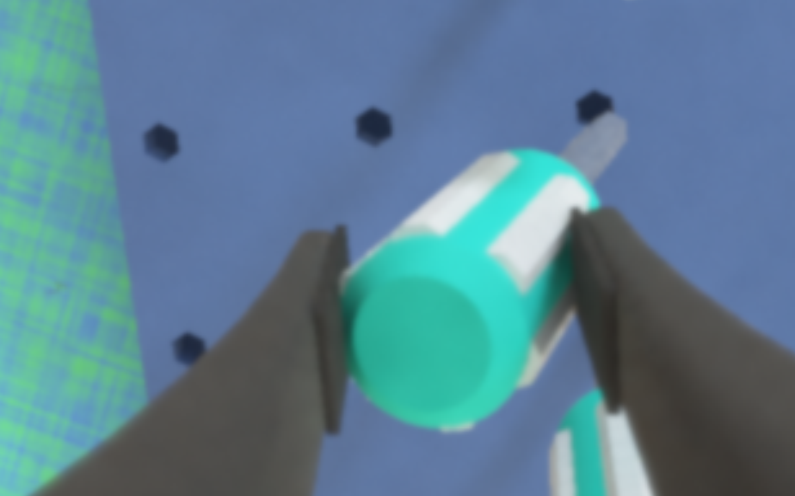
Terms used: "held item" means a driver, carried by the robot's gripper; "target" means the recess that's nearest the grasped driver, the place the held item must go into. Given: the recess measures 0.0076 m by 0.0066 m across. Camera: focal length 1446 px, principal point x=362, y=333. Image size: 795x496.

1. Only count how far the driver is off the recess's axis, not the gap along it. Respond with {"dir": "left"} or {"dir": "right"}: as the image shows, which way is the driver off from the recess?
{"dir": "right"}
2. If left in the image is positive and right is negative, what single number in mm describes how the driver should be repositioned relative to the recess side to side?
+2 mm
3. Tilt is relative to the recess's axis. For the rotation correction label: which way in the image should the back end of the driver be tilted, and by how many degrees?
Right, 13°
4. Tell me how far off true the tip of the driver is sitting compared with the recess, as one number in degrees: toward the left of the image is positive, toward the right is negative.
-13°
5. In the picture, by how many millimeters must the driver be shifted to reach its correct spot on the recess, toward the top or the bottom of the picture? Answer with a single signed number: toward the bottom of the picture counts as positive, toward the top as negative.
-2 mm
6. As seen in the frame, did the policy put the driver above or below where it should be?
Below
